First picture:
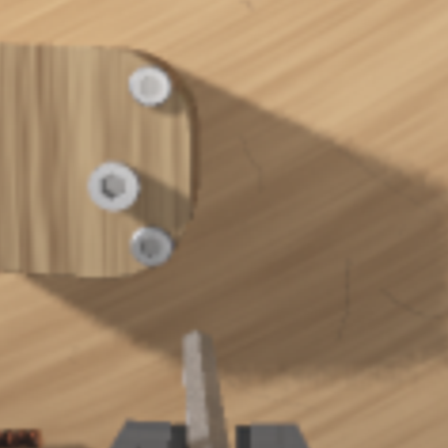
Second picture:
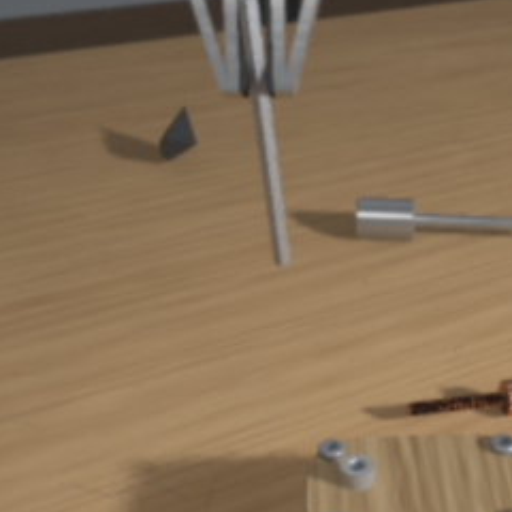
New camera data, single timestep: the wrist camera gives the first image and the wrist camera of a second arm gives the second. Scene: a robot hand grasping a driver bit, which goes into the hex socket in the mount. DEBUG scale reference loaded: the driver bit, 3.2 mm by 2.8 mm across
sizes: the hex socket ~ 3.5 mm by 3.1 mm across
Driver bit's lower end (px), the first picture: (197, 343)
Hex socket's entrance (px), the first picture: (113, 187)
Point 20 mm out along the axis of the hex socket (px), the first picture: (91, 209)
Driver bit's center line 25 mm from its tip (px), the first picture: (206, 428)
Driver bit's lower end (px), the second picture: (282, 262)
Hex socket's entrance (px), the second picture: (357, 465)
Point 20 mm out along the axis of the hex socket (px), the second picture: (356, 380)
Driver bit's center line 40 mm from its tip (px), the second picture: (251, 30)
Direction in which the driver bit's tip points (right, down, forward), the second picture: [0.04, 0.80, 0.60]
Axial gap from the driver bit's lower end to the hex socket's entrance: 39 mm
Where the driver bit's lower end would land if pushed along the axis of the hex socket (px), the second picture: (291, 432)
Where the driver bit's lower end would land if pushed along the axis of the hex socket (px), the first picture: (211, 266)

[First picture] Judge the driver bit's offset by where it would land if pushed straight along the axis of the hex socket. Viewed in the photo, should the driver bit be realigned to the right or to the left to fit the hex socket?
Left

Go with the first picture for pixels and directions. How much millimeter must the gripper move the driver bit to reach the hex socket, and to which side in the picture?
13 mm to the left

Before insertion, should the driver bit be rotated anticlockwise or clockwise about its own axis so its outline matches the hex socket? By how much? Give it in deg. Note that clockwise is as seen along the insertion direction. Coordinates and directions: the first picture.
Can't tell exactly from this view: somewhere between 14° clockwise and 26° anticlockwise. A closer look or another angle would help.

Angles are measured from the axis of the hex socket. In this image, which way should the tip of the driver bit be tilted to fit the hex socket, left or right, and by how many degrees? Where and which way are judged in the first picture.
Right, 4 degrees

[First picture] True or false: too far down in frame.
True

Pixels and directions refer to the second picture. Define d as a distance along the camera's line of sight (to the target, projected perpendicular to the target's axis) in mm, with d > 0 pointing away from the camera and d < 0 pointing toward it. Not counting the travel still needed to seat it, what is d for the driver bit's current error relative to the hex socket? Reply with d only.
11

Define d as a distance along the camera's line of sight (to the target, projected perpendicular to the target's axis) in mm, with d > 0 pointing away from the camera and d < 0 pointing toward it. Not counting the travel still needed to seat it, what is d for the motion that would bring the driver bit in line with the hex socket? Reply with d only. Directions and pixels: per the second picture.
-11
